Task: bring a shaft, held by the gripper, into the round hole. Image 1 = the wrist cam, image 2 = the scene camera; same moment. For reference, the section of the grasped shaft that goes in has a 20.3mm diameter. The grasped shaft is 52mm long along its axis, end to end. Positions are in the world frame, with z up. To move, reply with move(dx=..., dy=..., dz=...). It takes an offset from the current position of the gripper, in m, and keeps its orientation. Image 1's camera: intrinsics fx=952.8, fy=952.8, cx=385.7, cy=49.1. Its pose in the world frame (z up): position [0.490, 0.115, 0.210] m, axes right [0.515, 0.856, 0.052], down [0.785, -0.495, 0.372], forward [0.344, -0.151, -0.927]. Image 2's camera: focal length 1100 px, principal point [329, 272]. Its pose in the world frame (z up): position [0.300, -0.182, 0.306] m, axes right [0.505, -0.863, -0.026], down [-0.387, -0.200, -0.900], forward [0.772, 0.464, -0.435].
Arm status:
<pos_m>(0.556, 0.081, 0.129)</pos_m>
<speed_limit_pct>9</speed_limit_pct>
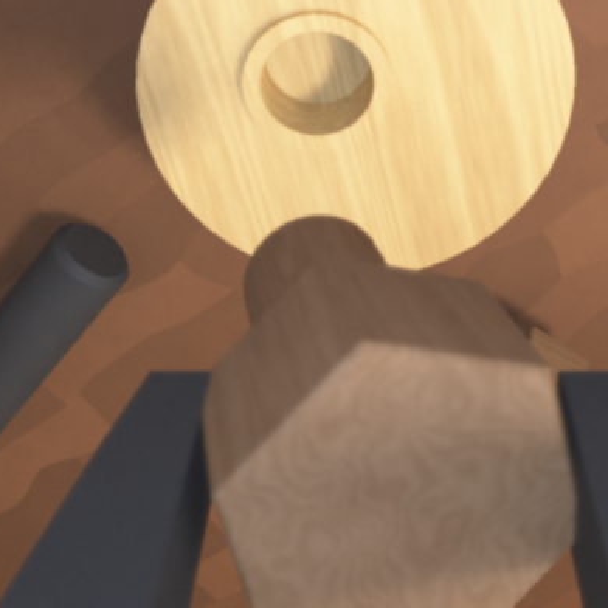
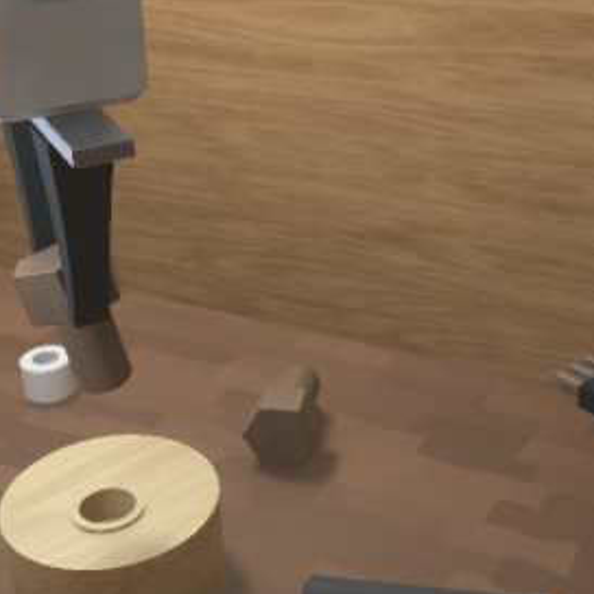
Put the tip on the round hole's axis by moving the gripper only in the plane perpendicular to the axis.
move(dx=-0.005, dy=0.003, dz=0.000)
